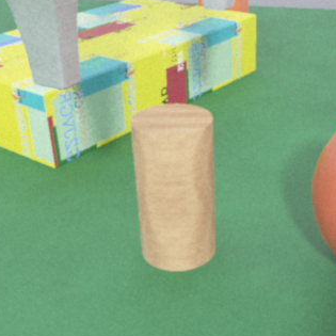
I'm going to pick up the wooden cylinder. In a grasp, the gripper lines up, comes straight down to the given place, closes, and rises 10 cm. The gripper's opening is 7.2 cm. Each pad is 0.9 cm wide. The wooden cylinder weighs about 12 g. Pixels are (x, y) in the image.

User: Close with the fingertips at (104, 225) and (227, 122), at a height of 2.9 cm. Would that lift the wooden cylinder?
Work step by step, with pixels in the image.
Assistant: Way in: clear.
The fingers overlap it by 1.6 cm from their tips.
Width at the pads: 2.3 cm
Once gripped, the pads press on it head-on.
Weight: about 12 g
Center of mass: (175, 187), 0.1 cm horizontally from the middle of where it's gripped
The pads can hold that.
Answer: Yes
